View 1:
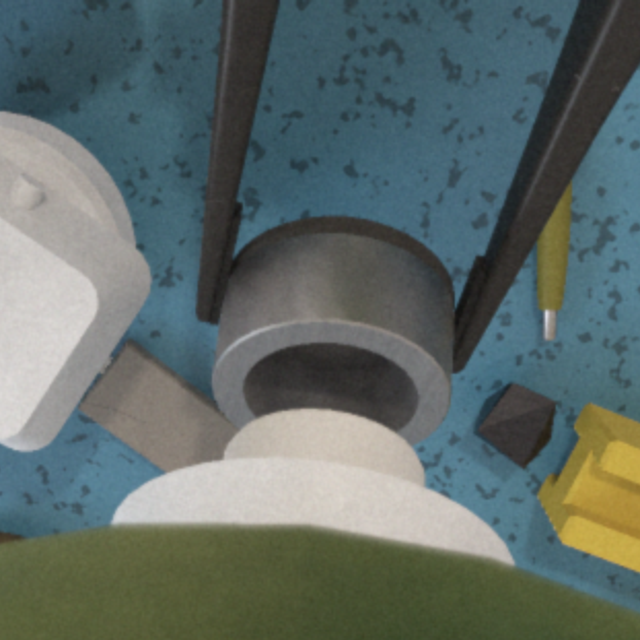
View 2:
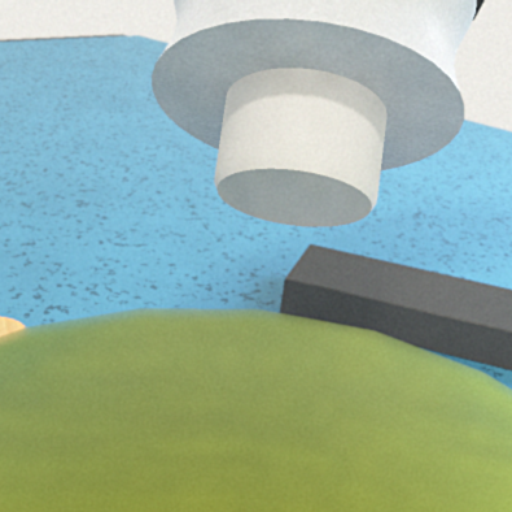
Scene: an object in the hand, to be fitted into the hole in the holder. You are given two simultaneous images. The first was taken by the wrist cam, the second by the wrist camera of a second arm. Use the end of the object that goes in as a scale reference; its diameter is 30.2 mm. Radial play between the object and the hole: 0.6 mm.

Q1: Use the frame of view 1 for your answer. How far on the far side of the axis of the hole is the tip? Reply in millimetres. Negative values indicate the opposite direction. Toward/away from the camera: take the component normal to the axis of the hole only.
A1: -24.8
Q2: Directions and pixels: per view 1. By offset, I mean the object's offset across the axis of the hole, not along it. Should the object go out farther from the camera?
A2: Yes
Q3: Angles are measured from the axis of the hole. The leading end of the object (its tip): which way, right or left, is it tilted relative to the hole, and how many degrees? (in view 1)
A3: Right, 2°
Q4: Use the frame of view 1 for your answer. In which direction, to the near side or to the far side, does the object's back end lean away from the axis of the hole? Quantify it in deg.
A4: 0 deg
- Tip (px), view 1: (324, 464)
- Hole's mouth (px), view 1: (330, 397)
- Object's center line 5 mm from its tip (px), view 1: (321, 493)
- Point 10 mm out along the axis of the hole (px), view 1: (326, 445)
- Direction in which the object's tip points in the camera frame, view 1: [0.12, -0.89, 0.43]
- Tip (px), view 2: (294, 200)
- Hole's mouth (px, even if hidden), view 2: (252, 372)
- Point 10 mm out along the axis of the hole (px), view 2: (257, 325)
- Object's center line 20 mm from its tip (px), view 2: (307, 98)
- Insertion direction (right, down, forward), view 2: [-0.09, 0.99, -0.12]
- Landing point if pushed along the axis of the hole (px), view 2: (279, 358)
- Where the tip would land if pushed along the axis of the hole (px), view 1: (339, 307)
